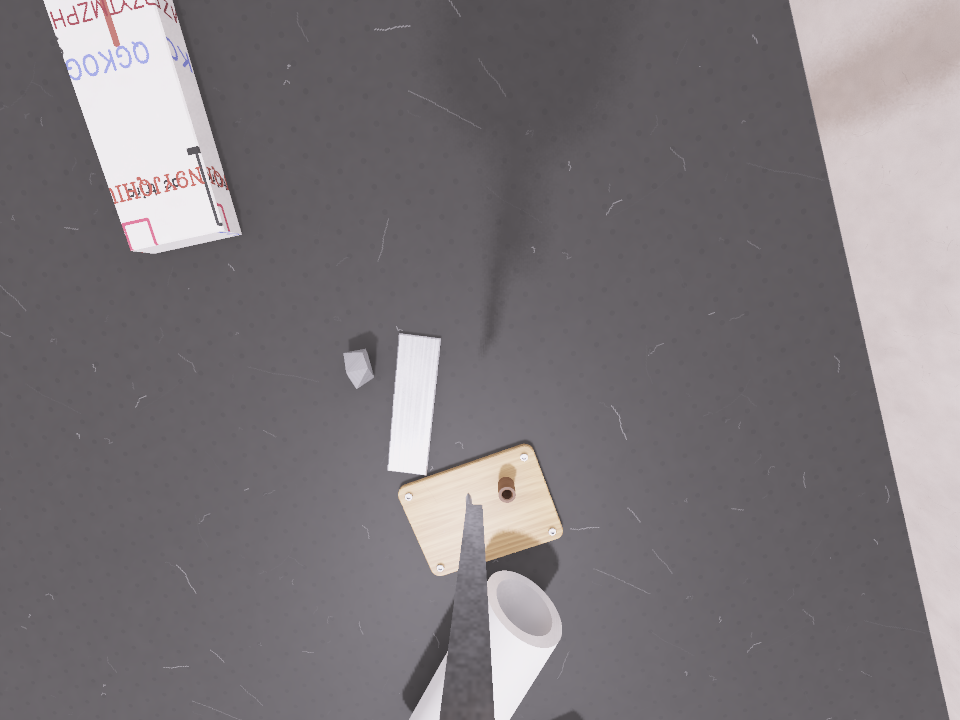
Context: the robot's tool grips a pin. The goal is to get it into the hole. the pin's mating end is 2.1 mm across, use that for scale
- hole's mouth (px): [507, 494]
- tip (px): [468, 492]
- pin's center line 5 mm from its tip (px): [468, 500]
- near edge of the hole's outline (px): [507, 490]
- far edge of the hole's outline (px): [507, 499]
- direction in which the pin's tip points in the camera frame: [-0.07, -0.17, 0.98]
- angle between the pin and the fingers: 4 deg
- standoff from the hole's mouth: 40.3 mm
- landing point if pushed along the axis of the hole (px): [472, 446]
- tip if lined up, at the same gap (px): [512, 553]
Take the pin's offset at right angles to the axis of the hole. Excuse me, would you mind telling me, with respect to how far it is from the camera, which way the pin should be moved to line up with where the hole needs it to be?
Farther from the camera
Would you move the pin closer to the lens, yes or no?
No
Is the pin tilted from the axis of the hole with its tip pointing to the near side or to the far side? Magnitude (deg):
0 deg
